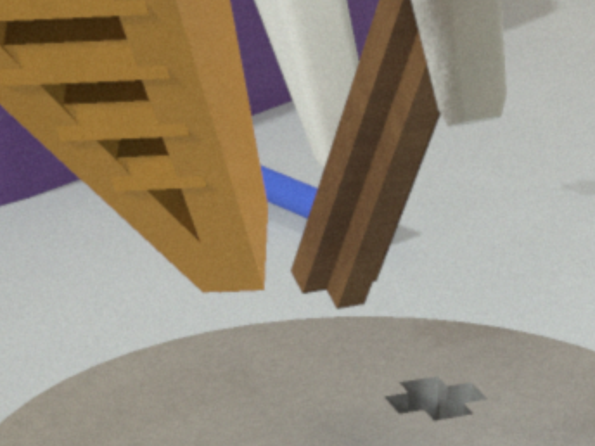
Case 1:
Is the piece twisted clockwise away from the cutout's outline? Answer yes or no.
No
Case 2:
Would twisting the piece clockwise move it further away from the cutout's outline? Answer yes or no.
No
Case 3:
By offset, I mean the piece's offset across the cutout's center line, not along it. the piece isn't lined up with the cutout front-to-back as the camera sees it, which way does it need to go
forward, toward the camera
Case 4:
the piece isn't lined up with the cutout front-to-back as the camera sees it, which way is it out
back, away from the camera
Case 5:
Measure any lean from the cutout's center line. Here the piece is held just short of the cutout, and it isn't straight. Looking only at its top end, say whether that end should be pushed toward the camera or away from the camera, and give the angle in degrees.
Away from the camera, 25°
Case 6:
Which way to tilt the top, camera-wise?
Away from the camera.
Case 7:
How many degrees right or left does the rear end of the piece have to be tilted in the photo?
15° left.
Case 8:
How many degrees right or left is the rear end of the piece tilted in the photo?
15° right.
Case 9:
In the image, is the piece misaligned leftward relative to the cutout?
Yes
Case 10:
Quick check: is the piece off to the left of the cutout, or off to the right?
It's off to the left.
